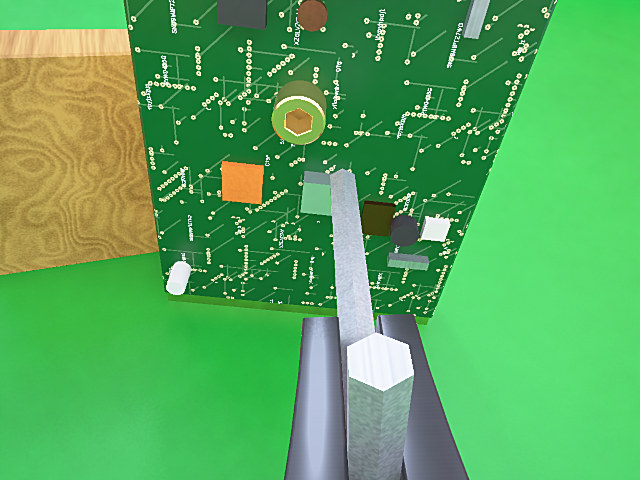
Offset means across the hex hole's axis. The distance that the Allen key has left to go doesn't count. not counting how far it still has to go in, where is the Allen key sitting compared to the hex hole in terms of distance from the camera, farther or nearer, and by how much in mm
farther, 5.9 mm

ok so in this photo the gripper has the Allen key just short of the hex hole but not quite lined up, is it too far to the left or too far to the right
too far to the right

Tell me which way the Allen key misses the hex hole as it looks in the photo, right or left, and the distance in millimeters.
Right, 9.2 millimeters

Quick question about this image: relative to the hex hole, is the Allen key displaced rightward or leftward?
It's displaced rightward.

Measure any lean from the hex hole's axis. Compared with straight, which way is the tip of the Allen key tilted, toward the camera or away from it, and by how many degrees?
Away from the camera, 4°

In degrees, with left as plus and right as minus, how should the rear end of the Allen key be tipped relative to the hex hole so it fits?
+3°

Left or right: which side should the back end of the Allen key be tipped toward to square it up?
Left

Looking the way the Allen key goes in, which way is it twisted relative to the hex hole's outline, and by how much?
Counterclockwise, 8°
